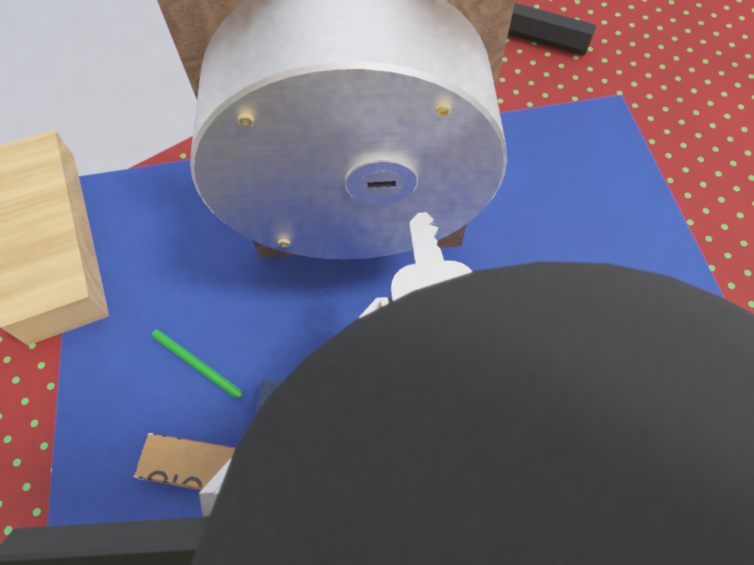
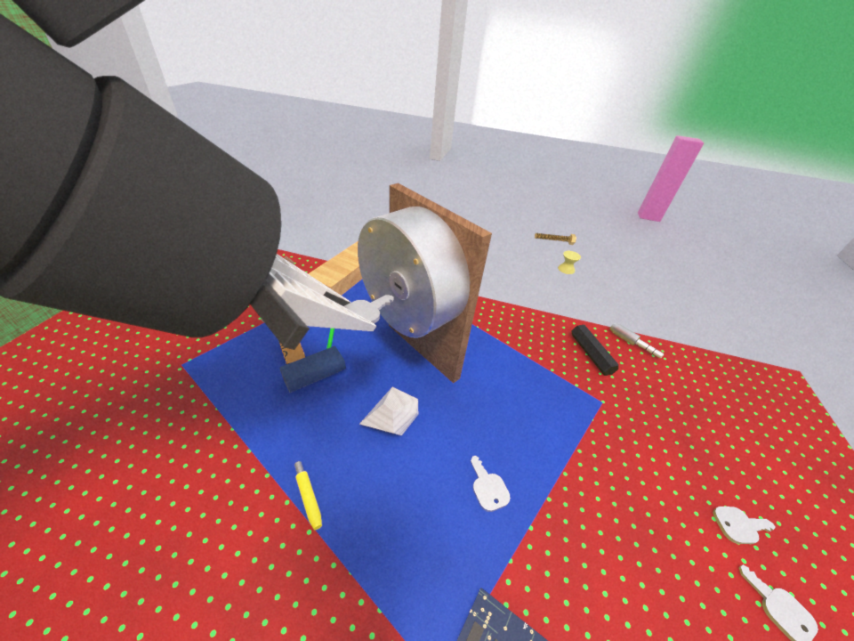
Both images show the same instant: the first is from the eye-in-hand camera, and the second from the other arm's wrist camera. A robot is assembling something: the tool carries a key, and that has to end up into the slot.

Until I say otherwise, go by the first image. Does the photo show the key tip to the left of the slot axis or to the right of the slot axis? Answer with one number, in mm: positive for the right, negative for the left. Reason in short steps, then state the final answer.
Tip at (422,214), slot at (381,184)
Gap along the axis ≈ 14.9 mm
Pushed straight in, it lands at (418,176)
Its miss has a component of 36.9 px to the right
Scale that way ≈ 3.04 px/mm
Offset = 36.9 / 3.04 = 12.1 mm
Answer: 12.1
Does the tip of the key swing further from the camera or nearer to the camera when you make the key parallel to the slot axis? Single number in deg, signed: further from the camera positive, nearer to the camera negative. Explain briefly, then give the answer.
If it were straight, the key would be seen about 57° from end-on
It's seen about 57° from end-on
Its back end leans 57 - 57 = 0°
Answer: 0
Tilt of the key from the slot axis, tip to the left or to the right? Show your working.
Tip at (422,214)
20 mm back along its center line: (431,270)
If it were straight, that would be at (427,270)
The difference has a component of 3.1 px to the right
At about 3.35 px/mm, that's 3.1 / 3.35 = 0.9 mm
Its back end leans asin(0.9 / 20) = 3° that way, so its tip points to the left
Answer: Left
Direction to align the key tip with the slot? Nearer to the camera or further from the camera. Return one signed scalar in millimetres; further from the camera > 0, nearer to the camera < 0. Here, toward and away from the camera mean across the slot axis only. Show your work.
The first image: tip at (422,214), slot at (381,184)
The second image: tip at (392,297), slot at (398,286)
Let g be the gap along the axis, d the offset away from the first image's camera, and s the offset to the right in the first image
s ≈ 12.1 mm
In the first image it looks 10.4 mm out along the axis: 0.81 g + 0.59 d - 0.02 s = 10.4
In the second image it looks 6.1 mm across the axis (down is positive): 0.77 d + 0.64 s = 6.1
Solving: g = 14.7 mm, d = -2.1 mm
Answer: 2.1
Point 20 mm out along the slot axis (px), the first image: (385,235)
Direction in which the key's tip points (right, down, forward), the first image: [-0.10, -0.88, 0.46]
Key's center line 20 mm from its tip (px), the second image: (371,308)
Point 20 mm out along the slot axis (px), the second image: (377,295)
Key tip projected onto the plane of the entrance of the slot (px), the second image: (407,290)
